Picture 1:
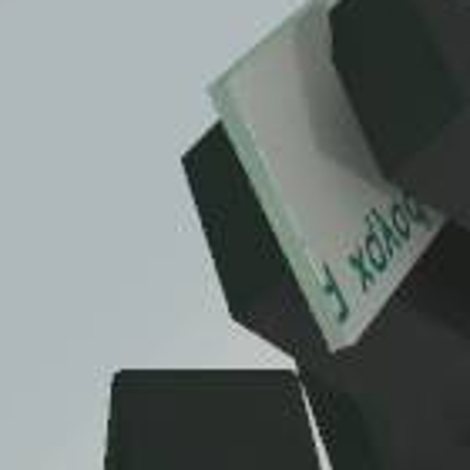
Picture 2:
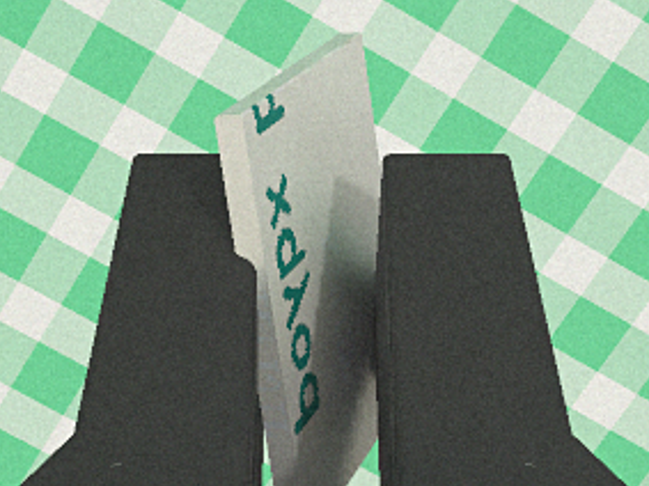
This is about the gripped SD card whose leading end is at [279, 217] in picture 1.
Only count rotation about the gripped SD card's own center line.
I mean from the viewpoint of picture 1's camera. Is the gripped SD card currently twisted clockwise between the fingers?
Yes
